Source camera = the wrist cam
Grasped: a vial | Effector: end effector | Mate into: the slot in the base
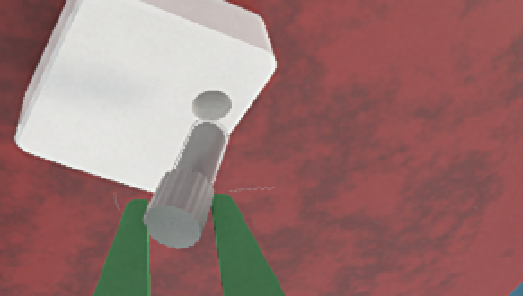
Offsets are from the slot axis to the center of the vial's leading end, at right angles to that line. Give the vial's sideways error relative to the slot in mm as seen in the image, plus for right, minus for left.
-1.6 mm
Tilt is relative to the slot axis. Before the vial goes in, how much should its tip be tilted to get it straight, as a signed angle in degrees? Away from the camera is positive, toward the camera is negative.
-9°
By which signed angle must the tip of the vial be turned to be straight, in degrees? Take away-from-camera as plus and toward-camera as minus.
-9°
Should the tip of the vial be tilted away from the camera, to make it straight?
No
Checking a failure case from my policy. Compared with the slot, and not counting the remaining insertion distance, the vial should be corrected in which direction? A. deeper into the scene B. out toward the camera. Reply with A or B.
A
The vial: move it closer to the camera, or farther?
Farther
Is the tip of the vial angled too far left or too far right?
Too far right
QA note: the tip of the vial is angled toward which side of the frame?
Right
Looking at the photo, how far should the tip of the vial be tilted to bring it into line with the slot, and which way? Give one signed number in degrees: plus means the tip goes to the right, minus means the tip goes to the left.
-17°
